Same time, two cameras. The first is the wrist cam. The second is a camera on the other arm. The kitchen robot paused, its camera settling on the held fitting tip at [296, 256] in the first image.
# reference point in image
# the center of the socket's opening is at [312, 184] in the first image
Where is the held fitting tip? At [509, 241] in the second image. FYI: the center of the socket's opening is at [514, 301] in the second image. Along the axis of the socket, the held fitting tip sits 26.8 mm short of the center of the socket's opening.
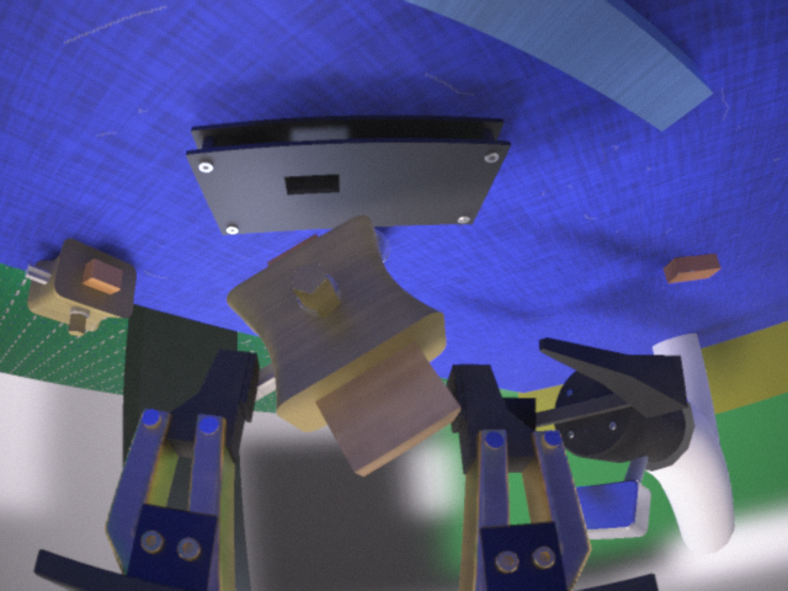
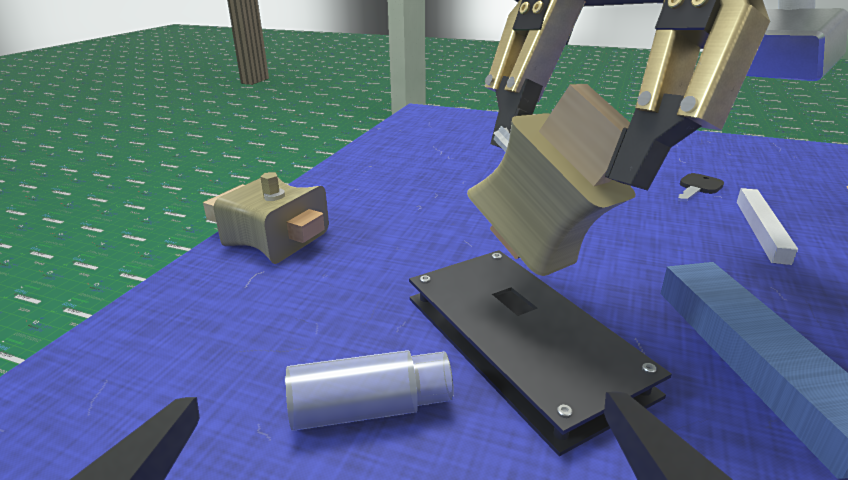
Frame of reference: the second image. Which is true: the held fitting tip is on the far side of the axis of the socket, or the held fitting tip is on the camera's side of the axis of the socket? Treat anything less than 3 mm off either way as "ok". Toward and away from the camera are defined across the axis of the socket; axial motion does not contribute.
far side
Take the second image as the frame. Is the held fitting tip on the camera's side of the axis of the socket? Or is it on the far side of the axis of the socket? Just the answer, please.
far side
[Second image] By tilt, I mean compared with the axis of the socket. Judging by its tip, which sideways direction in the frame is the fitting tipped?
Left
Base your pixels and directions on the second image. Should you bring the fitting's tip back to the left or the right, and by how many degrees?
The right, 26°
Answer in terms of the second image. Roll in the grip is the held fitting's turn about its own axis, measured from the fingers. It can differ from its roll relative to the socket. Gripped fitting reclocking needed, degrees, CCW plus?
-16°
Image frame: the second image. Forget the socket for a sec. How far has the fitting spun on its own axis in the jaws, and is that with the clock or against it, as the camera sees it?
16 degrees against the clock
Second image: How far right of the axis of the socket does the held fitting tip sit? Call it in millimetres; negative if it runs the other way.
-3.8
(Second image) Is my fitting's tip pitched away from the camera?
Yes.
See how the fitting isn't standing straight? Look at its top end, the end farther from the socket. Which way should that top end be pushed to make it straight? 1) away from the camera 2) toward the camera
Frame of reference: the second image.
1
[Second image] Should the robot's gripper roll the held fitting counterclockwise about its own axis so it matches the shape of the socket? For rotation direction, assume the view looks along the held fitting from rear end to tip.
no
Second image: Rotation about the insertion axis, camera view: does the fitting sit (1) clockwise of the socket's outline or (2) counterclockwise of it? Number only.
2
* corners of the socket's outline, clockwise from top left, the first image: [283, 176], [339, 173], [339, 192], [287, 195]
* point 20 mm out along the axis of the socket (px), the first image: [312, 235]
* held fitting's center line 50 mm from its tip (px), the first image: [374, 387]
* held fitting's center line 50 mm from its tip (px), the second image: [578, 150]
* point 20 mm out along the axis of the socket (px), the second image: [517, 261]
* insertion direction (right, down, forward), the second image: [0.01, 0.88, 0.48]
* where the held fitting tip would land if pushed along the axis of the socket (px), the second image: [505, 295]
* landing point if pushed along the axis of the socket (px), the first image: [296, 186]
